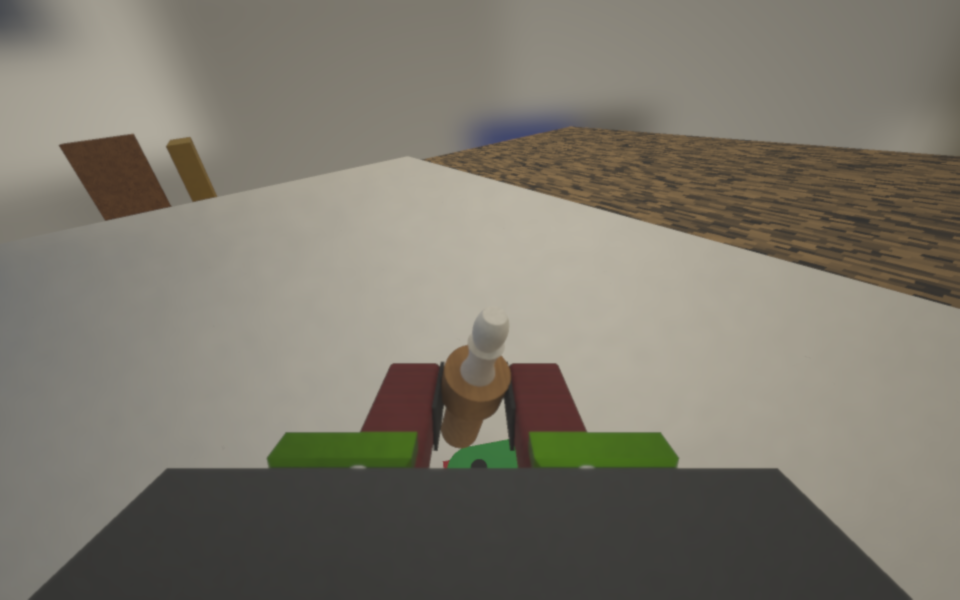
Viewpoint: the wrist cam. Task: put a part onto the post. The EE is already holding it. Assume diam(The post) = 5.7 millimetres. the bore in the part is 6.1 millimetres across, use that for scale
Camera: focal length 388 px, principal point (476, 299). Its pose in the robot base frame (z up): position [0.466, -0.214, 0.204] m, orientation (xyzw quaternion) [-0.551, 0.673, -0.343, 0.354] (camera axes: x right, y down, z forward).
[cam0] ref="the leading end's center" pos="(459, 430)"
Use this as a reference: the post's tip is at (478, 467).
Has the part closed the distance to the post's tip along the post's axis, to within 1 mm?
No

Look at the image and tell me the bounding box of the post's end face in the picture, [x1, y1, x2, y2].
[470, 458, 487, 475]

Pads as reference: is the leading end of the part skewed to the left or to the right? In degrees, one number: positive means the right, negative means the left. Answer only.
-10

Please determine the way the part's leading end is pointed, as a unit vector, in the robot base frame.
[0.28, 0.22, -0.93]

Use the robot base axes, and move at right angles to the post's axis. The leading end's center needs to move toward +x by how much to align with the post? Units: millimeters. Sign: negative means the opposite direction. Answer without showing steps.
-3

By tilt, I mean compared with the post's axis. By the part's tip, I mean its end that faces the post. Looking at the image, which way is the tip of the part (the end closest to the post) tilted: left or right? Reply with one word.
left

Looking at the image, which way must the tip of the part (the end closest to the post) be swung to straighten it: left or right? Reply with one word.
right

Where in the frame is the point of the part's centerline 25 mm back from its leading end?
(472, 386)

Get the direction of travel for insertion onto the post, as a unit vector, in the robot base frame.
[0.22, 0.00, -0.98]

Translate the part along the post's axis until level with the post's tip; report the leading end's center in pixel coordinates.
(465, 459)

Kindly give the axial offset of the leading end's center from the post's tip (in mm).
20 mm

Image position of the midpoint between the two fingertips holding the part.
(474, 379)

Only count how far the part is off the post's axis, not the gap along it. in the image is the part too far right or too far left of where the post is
too far left

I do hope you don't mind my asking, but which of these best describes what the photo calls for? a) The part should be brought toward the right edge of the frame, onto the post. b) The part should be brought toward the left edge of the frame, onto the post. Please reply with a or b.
a

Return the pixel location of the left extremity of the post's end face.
(470, 468)

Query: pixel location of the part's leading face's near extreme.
(462, 448)

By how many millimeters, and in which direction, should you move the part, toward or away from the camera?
4 mm toward the camera

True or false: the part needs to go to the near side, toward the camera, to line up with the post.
True

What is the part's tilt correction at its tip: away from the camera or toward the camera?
The tip needs 4° toward the camera.

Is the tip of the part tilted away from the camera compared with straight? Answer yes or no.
yes

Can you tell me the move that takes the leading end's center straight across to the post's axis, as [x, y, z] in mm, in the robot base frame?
[-3.5, -4.2, -0.8]

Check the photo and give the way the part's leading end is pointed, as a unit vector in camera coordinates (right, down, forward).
[-0.17, 0.69, 0.71]
